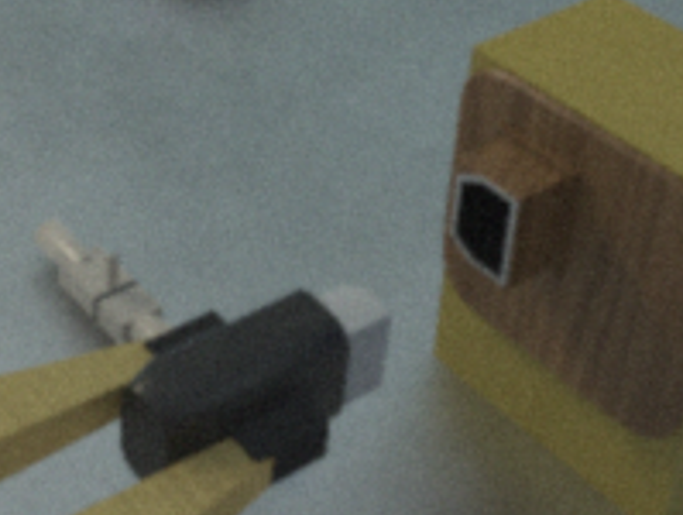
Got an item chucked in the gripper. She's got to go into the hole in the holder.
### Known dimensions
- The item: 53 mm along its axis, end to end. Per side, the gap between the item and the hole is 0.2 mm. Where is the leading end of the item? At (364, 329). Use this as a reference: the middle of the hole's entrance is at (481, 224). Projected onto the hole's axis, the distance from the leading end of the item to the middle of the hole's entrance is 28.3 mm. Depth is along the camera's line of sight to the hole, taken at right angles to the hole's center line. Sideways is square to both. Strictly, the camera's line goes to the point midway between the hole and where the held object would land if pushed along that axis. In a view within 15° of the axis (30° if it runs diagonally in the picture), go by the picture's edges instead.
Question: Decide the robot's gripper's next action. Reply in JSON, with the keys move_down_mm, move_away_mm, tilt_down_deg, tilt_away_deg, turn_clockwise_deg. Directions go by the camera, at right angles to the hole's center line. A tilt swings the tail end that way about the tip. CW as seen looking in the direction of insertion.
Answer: {"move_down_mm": -7.8, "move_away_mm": -11.6, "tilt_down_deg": 0, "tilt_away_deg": 0, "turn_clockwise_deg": -2}
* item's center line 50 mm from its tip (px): (155, 434)
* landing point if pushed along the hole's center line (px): (469, 276)
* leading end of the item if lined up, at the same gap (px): (375, 275)
